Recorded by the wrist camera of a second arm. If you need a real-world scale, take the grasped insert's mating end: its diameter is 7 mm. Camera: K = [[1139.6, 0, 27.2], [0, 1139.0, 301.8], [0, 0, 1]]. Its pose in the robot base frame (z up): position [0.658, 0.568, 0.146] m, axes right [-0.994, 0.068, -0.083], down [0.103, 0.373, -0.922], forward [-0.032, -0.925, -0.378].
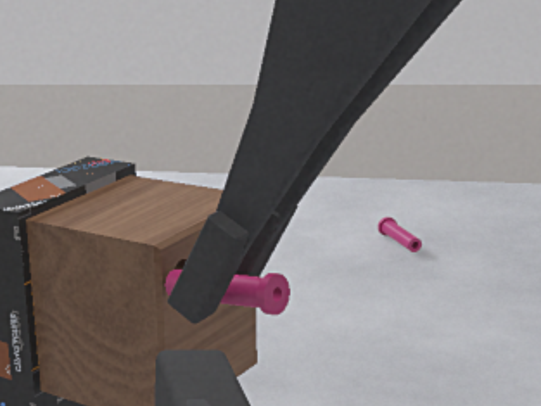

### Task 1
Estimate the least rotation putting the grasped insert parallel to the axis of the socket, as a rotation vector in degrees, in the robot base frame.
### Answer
[-6, -6, 6]
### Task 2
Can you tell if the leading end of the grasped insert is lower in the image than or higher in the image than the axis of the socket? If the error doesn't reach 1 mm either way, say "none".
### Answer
Lower
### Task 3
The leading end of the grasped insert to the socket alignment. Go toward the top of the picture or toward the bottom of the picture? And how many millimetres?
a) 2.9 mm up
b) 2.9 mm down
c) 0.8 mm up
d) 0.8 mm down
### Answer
a
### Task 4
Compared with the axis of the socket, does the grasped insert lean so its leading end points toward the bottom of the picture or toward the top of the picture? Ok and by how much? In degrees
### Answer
5 degrees down
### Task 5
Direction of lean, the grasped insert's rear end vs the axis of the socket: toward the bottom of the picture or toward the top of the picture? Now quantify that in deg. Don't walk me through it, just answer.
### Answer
5 degrees up
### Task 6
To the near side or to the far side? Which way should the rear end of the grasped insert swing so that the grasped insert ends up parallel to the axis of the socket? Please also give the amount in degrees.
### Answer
9 degrees to the far side
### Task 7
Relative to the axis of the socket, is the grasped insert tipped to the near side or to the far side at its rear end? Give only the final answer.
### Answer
Near side
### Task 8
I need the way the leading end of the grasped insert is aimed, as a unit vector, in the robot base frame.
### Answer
[0.62, -0.77, -0.15]
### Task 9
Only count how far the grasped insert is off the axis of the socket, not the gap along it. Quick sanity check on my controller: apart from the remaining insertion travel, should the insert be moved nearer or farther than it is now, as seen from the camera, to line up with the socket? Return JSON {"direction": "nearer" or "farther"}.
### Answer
{"direction": "farther"}
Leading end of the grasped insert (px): (175, 283)
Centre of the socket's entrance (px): (181, 273)
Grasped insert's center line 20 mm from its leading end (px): (240, 290)
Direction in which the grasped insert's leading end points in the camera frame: [-0.65, -0.09, 0.75]
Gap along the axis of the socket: 1.7 mm
